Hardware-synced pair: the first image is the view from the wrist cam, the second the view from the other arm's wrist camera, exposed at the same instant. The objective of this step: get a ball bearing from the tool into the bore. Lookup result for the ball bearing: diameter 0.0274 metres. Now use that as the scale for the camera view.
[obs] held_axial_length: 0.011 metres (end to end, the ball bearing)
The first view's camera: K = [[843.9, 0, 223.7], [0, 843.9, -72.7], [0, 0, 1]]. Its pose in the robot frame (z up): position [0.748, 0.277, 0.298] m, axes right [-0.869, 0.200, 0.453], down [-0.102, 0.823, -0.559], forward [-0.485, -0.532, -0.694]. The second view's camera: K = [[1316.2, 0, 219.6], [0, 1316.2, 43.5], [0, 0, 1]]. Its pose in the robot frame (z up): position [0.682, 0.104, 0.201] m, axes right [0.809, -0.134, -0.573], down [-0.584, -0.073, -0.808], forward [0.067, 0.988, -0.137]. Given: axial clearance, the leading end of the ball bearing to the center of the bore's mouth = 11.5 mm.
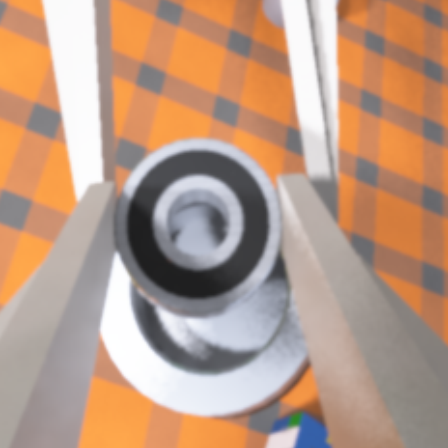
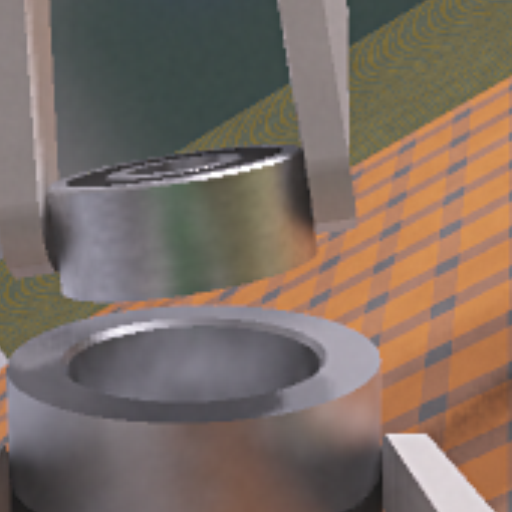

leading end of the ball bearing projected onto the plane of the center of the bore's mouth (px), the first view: (207, 245)
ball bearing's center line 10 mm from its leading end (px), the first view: (198, 222)
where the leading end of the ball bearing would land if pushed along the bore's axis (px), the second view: (192, 374)
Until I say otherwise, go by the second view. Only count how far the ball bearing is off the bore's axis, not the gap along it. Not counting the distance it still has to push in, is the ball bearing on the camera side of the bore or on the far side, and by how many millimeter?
On the camera side, 6.5 mm.
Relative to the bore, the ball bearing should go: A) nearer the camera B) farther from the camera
B
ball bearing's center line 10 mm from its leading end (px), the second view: (176, 176)
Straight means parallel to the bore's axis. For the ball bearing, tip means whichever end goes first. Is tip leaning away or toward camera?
toward
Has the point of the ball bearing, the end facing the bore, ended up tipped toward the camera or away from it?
Toward the camera
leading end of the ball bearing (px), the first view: (198, 232)
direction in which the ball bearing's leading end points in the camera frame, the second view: [0.15, 0.99, 0.01]
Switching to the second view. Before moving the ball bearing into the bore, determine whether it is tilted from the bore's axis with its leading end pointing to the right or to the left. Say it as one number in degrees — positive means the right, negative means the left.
+7
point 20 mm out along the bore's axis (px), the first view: (193, 262)
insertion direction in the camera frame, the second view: [0.02, 1.00, 0.08]
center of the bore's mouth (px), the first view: (209, 282)
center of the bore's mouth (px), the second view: (194, 355)
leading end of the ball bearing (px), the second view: (190, 269)
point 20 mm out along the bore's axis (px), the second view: (190, 179)
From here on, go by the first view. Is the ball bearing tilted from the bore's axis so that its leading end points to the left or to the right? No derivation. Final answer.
left
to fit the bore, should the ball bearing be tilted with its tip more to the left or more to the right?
right
